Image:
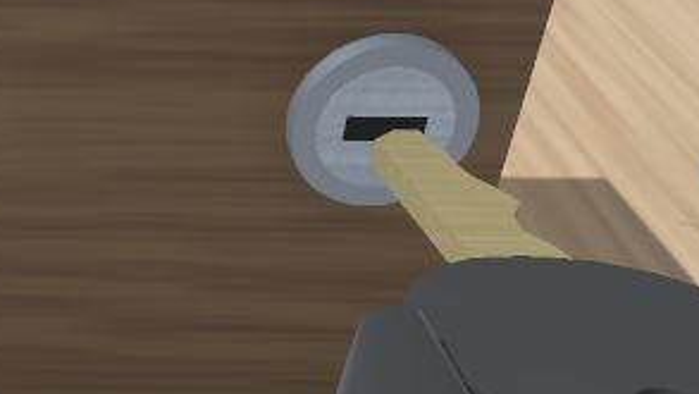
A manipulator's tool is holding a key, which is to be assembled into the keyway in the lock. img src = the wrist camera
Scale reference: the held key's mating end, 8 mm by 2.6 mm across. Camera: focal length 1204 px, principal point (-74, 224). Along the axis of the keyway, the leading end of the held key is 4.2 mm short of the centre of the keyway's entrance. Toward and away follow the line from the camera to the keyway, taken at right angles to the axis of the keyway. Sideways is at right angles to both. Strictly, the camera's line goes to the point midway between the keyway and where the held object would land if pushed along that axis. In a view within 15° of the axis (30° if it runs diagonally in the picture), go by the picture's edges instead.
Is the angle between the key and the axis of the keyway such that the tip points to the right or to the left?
left
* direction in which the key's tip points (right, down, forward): [0.04, -0.41, 0.91]
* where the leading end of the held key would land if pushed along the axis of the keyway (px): (391, 121)
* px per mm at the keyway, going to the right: 10.4
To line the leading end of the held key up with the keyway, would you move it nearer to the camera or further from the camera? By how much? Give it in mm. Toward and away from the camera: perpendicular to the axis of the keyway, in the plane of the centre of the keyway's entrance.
further, 0.3 mm
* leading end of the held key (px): (404, 142)
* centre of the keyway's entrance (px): (384, 128)
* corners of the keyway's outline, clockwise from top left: (346, 116), (428, 116), (422, 141), (341, 140)
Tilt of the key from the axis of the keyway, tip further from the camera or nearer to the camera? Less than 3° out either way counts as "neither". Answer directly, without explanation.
further
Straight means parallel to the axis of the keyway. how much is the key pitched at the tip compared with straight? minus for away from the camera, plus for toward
-8°
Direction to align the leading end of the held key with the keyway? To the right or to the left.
left
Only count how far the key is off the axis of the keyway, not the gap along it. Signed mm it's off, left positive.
-0.9 mm
